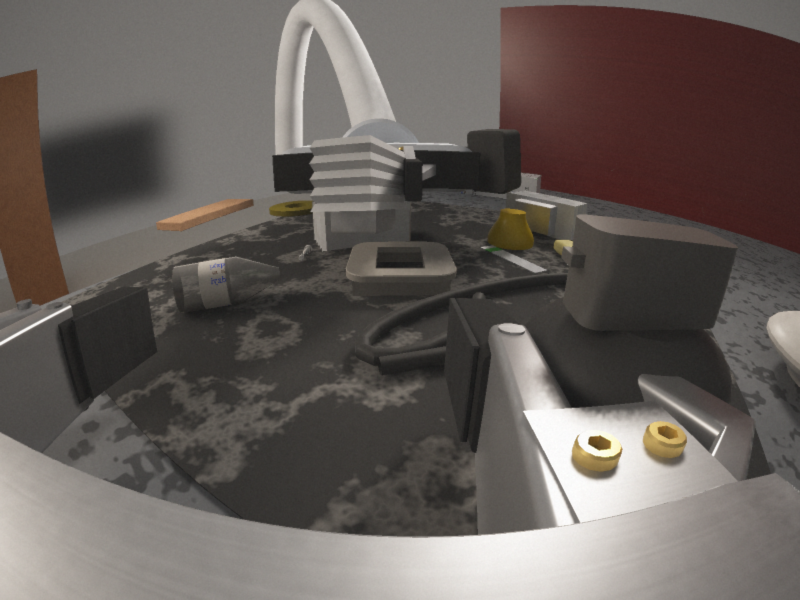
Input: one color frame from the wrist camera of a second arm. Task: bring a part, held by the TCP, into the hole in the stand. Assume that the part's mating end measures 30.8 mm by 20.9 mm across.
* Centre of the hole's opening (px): (399, 256)
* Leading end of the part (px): (365, 231)
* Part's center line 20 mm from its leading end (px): (364, 188)
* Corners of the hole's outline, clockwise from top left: (377, 246), (420, 246), (425, 268), (374, 268)
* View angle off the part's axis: 85.7 deg
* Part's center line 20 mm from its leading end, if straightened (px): (364, 188)
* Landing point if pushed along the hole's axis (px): (366, 257)

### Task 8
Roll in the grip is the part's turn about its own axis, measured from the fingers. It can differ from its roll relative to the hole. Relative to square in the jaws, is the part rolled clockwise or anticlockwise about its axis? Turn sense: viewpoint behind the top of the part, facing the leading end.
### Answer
Clockwise

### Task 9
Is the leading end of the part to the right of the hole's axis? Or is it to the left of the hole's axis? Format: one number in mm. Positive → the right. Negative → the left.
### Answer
-16.1

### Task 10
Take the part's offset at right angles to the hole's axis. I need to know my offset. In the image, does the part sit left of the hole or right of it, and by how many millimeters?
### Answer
Left of it, 16.1 mm

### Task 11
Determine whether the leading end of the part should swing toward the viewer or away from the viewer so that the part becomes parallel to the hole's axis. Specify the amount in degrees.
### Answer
10.5 deg away

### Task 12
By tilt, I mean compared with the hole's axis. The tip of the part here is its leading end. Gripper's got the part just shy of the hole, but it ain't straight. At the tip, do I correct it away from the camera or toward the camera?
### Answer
Away

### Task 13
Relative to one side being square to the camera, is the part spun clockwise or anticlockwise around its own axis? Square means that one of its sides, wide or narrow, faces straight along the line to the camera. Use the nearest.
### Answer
Clockwise

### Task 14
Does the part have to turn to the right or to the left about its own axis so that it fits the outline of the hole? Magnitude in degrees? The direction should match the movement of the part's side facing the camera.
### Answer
15.8 deg right

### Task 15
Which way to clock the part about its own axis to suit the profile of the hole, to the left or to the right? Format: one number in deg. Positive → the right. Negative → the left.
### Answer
15.8
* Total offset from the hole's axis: 16.1 mm
